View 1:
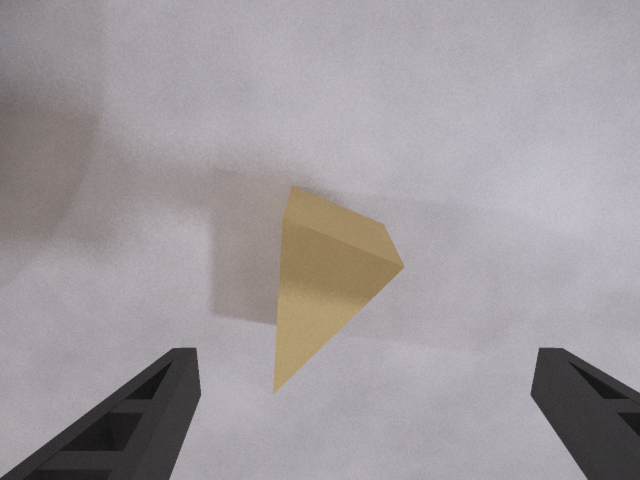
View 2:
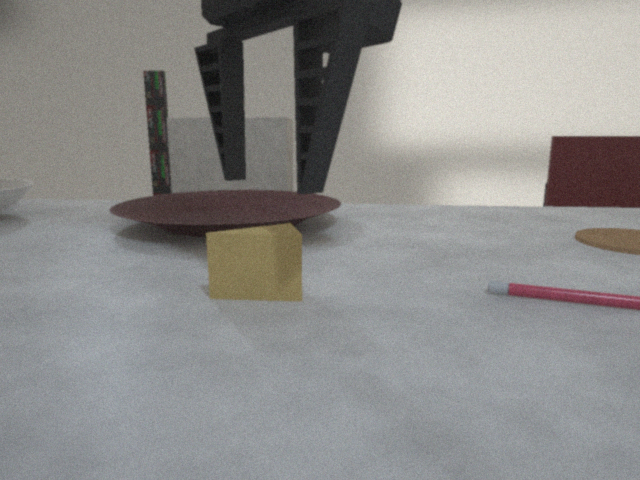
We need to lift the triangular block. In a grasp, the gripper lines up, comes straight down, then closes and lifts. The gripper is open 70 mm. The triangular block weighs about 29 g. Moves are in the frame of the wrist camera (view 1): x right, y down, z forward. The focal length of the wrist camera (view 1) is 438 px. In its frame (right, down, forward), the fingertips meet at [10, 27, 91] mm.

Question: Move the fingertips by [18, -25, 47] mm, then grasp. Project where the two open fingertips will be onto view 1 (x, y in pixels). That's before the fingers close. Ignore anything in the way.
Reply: [296, 248] and [517, 248]

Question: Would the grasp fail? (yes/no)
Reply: yes
